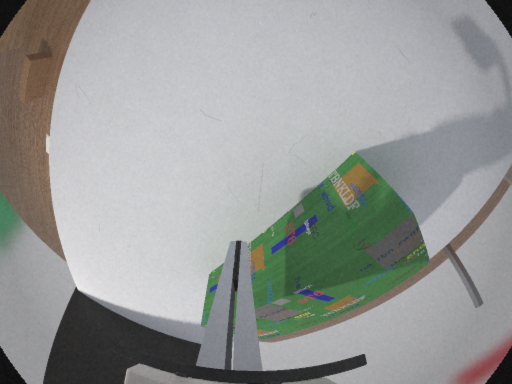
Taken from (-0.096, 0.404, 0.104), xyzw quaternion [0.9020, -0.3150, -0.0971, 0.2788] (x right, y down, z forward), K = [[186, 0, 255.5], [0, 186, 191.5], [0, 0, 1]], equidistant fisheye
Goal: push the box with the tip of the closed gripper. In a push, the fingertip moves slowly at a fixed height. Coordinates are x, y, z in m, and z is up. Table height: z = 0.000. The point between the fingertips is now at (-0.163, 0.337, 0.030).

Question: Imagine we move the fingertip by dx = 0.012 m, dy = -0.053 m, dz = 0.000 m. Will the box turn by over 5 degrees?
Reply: No.

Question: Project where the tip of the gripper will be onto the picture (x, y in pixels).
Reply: (296, 273)

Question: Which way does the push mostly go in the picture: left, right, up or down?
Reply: right

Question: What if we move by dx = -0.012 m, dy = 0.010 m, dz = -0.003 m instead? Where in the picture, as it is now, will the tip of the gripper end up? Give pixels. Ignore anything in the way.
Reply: (216, 243)

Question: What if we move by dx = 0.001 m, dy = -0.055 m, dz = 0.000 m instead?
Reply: (286, 278)
